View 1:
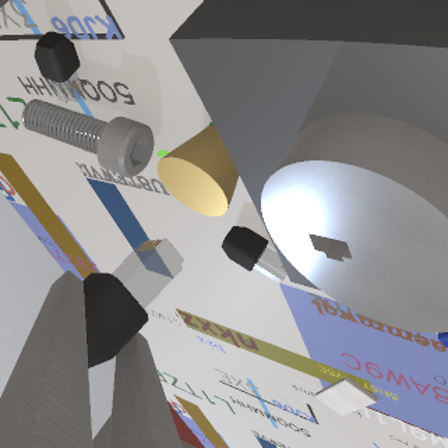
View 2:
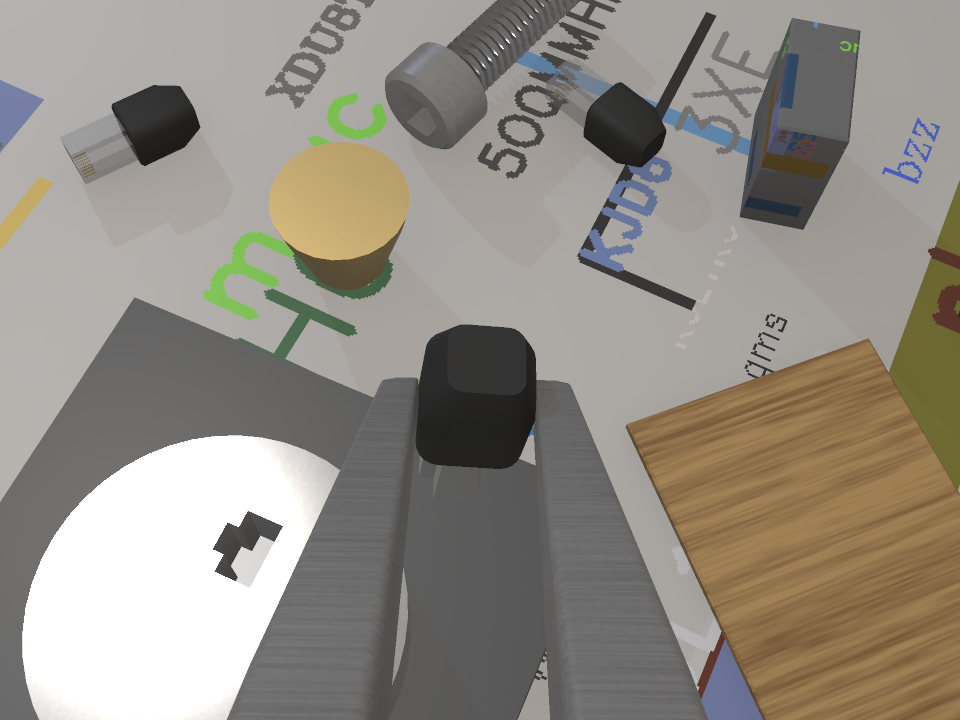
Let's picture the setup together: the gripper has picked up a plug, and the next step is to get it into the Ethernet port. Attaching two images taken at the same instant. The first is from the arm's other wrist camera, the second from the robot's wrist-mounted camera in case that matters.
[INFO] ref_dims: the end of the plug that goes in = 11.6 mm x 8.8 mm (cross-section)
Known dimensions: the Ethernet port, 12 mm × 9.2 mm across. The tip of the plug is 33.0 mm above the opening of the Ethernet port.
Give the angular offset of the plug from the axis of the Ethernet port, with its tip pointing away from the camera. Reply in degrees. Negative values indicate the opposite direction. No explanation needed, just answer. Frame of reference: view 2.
-1

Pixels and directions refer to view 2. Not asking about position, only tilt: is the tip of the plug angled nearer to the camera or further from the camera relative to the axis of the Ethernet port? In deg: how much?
1° nearer

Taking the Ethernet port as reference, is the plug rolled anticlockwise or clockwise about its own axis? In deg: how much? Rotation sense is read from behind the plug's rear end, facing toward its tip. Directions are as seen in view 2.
23° anticlockwise

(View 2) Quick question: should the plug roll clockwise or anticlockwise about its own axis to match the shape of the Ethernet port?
clockwise

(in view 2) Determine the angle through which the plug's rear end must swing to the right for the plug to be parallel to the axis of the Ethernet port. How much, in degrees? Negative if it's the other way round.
-7

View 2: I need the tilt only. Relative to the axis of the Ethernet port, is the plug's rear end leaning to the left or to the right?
right
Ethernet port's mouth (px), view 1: [330, 246]
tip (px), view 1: [164, 249]
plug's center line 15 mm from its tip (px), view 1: [120, 295]
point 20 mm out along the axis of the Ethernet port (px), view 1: [294, 305]
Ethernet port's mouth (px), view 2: [248, 548]
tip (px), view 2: [456, 464]
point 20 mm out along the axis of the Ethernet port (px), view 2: [228, 512]
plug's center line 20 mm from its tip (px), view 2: [473, 405]
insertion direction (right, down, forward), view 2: [-0.03, 0.43, 0.90]
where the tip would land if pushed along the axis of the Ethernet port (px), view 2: [454, 530]
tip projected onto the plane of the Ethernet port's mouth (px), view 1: [236, 151]

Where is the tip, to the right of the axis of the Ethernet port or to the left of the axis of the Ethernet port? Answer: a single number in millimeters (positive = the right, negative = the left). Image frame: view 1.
-33.2

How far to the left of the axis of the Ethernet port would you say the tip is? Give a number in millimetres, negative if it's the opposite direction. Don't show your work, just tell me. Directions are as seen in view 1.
33.2
